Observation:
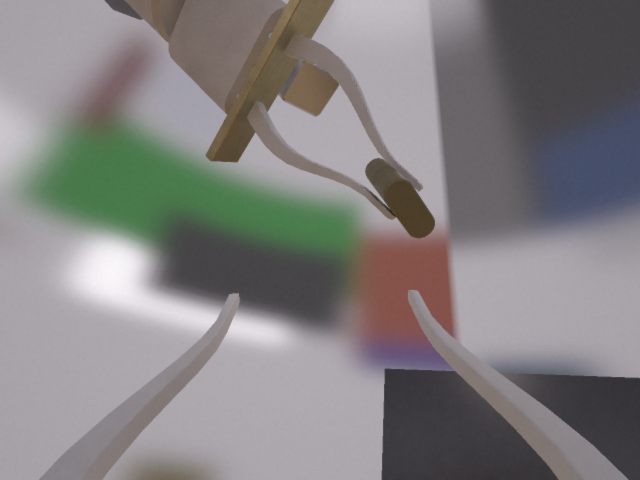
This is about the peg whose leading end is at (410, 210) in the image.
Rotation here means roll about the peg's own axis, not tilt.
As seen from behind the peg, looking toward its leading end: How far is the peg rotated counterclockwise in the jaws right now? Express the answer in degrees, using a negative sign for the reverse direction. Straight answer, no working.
17

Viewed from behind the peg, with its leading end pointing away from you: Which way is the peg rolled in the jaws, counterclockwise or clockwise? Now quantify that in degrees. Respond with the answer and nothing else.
counterclockwise, 17°
